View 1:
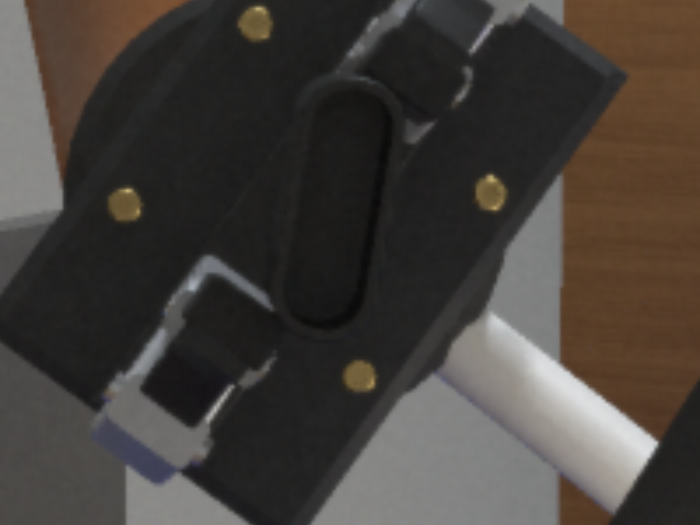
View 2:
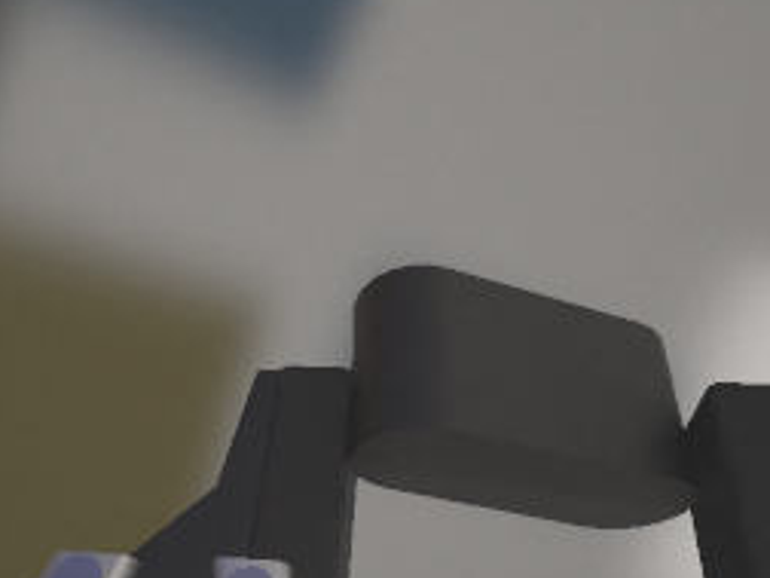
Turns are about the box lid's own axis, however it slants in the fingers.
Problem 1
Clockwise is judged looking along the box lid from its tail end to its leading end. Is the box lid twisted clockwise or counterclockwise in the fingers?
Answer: clockwise
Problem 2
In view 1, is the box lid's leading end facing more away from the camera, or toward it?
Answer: toward
